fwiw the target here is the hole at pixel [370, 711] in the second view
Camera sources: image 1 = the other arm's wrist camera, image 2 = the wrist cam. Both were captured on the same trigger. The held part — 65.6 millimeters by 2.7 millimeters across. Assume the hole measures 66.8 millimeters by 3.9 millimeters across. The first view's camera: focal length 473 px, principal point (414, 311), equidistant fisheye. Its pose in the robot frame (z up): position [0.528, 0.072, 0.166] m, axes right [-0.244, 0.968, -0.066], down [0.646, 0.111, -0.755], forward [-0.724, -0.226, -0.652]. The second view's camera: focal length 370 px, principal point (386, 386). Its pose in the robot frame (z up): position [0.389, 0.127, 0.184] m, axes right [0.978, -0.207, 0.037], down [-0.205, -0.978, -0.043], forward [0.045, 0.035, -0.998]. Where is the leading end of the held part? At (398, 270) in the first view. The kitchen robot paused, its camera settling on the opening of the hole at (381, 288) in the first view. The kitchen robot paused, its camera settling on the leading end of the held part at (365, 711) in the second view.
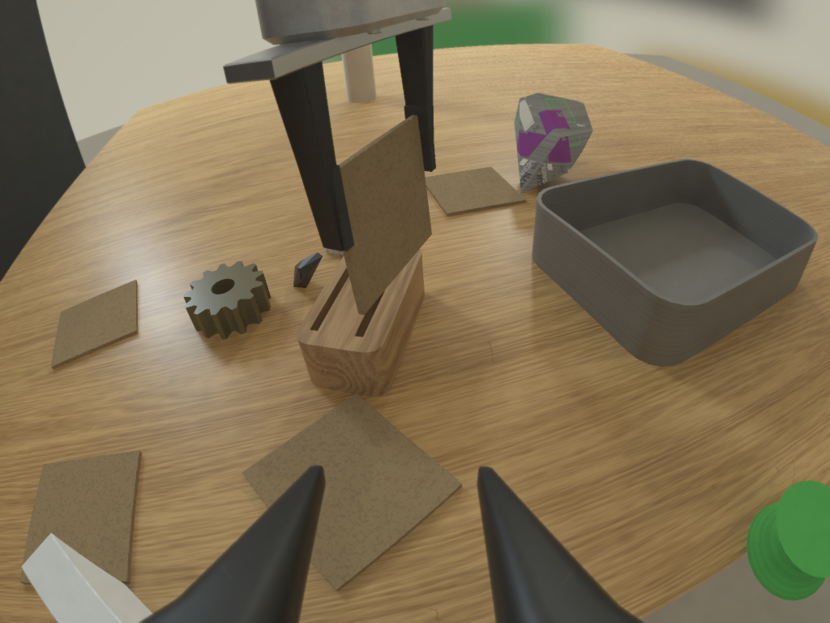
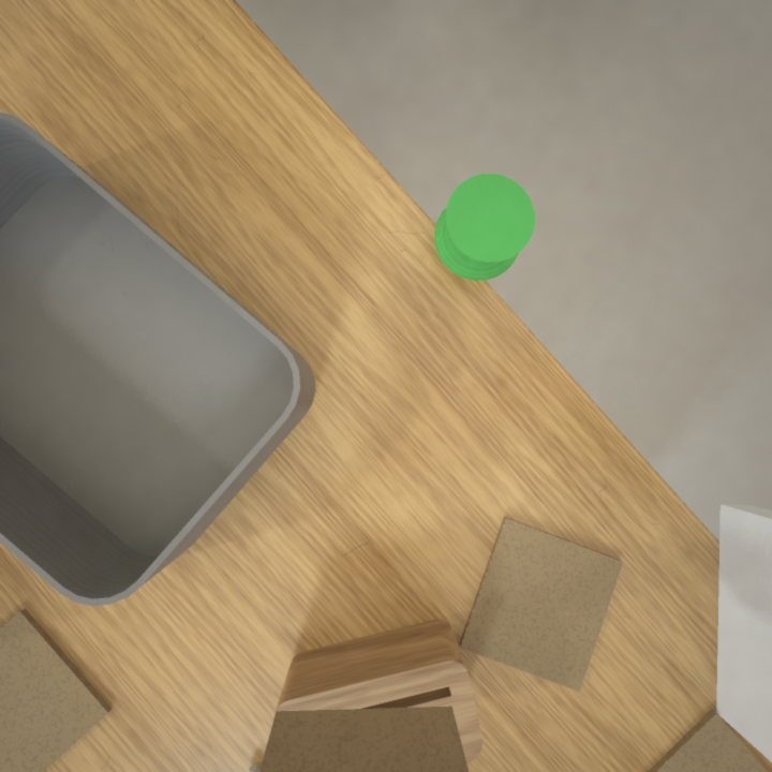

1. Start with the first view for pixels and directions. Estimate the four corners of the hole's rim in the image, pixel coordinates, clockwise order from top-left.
(396, 249), (404, 250), (363, 337), (354, 336)
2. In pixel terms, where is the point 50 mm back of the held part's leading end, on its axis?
(381, 169)
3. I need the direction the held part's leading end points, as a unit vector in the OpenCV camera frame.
[0.12, 0.76, 0.64]
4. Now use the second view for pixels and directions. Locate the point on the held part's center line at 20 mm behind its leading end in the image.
(364, 767)
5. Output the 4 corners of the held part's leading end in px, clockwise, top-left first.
(276, 710), (451, 705), (451, 712), (276, 717)
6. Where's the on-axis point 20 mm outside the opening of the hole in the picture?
(370, 758)
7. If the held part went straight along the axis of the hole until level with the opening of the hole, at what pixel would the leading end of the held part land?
(365, 687)
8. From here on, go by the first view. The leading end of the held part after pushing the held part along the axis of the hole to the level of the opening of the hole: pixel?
(401, 290)
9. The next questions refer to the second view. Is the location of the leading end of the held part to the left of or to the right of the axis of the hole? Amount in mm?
left, 2.2 mm
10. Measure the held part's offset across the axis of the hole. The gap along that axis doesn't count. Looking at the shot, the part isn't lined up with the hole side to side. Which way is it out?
Left
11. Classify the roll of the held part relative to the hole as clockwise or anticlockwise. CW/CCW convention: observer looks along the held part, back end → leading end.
clockwise
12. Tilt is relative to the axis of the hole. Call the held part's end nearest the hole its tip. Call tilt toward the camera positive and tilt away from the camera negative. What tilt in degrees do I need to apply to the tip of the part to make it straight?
-3°
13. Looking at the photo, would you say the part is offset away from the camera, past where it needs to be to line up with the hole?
No
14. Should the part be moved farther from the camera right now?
Yes
